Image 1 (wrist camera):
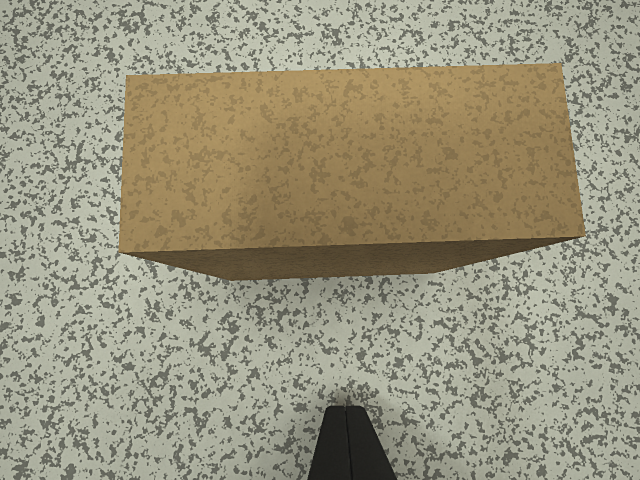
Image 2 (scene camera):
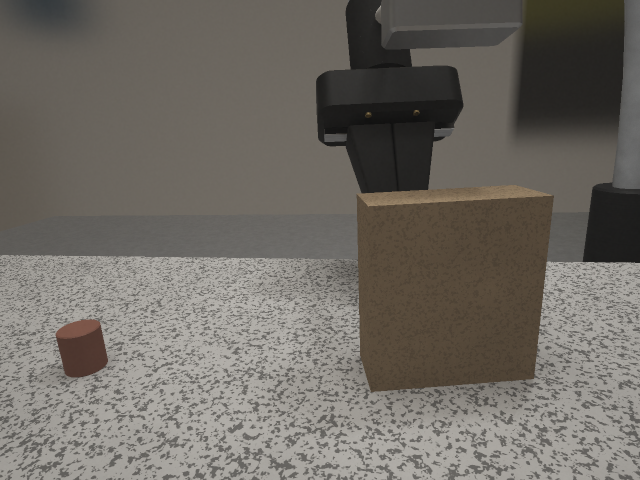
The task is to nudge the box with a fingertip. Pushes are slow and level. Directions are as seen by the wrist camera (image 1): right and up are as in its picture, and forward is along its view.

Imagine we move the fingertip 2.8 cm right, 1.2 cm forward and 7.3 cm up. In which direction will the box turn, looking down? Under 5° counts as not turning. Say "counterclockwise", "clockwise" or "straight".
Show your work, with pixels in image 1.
The push goes from (344, 411) to (417, 203).
In image 1, it goes mostly up.
The center of mass is at (336, 211). Projected to the push's height, it's at (332, 229).
The push's line passes right of the center of mass.
Pushing up, right of the center of mass, turns it counterclockwise.
Answer: counterclockwise
